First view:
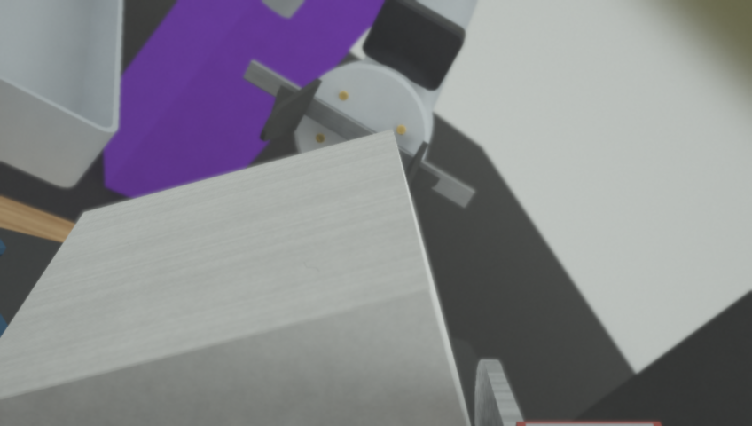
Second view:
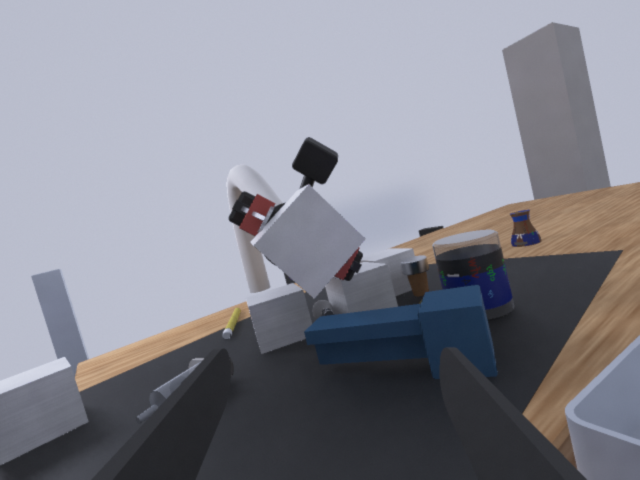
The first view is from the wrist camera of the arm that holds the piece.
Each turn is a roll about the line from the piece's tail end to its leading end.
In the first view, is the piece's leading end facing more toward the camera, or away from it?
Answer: away
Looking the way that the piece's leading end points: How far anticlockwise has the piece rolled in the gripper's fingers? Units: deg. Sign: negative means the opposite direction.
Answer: 15
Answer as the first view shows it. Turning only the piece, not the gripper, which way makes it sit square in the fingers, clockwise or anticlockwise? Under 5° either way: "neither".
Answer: clockwise
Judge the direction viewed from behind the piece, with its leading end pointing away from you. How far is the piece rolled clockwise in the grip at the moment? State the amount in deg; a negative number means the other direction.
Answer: -15
